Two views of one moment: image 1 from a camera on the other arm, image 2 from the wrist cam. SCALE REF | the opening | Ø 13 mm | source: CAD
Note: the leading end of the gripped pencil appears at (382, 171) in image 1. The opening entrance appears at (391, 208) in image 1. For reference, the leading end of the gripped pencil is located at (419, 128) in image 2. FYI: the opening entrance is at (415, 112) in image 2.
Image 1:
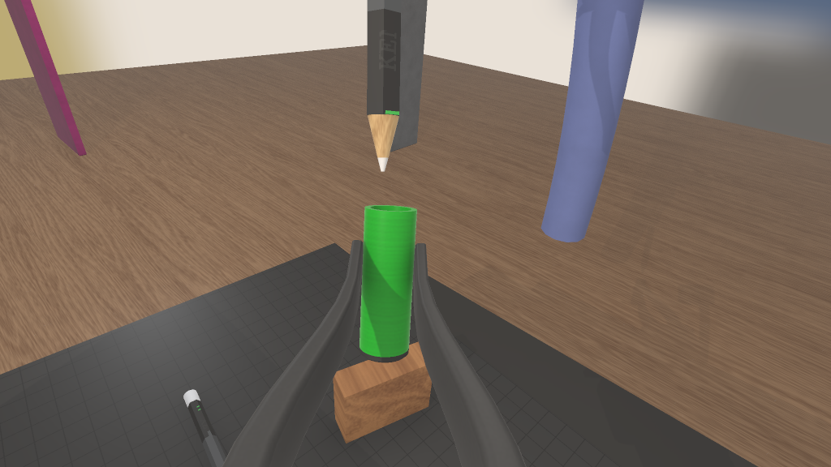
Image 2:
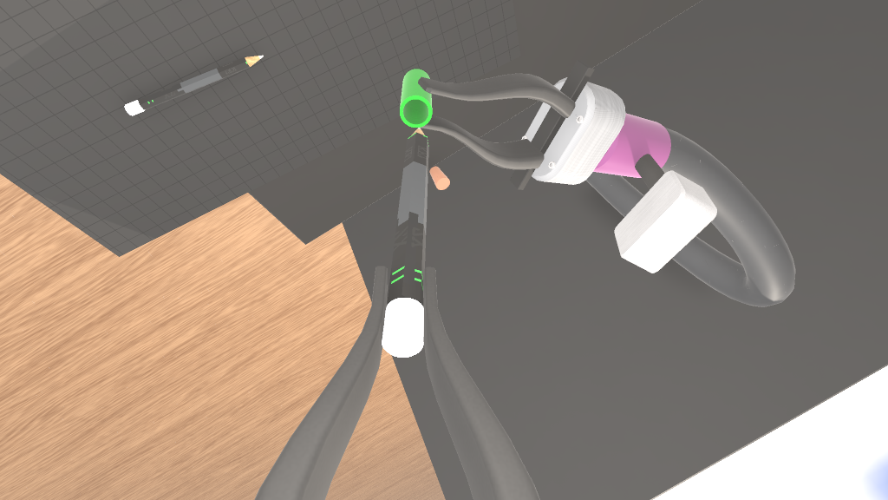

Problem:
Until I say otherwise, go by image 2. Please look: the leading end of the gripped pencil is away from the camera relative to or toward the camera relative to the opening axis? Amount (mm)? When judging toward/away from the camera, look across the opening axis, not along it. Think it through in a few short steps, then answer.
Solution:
Image 2: leading end at (419, 128), opening at (415, 112)
Image 1: leading end at (382, 171), opening at (391, 208)
Let g be the gap along the axis, d the offset away from image 2's camera, and s the offset to the right in image 2
s ≈ 1.8 mm
In image 2 it looks 7.5 mm out along the axis: 0.35 g + 0.94 d - 0.01 s = 7.5
In image 1 it looks 11.0 mm out along the axis: 0.99 g - 0.04 d - 0.11 s = 11.0
Solving: g = 11.5 mm, d = 3.7 mm
=> 3.7 mm away
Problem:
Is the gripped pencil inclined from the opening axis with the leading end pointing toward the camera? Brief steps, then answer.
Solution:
Leading end at (419, 128)
50 mm back along its center line: (415, 180)
If it were straight, that would be at (418, 177)
The difference has a component of 3.2 px away from the camera
At about 2.22 px/mm, that's 3.2 / 2.22 = 1.4 mm
Its rear end leans asin(1.4 / 50) = 2° that way, so its leading end points toward the camera
=> yes
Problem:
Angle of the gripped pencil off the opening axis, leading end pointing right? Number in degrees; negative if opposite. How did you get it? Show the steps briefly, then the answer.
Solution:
Leading end at (419, 128)
50 mm back along its center line: (415, 180)
If it were straight, that would be at (418, 177)
The difference has a component of 3.0 px left
At about 2.5 px/mm, that's 3.0 / 2.5 = 1.2 mm
Its rear end leans asin(1.2 / 50) = 1° that way, so its leading end points right
=> 1
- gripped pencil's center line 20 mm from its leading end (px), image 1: (383, 102)
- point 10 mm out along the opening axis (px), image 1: (392, 176)
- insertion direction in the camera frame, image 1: [-0.06, 0.98, 0.17]
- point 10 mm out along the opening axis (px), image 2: (415, 119)
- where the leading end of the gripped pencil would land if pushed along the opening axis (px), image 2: (419, 119)
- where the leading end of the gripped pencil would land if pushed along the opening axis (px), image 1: (381, 208)
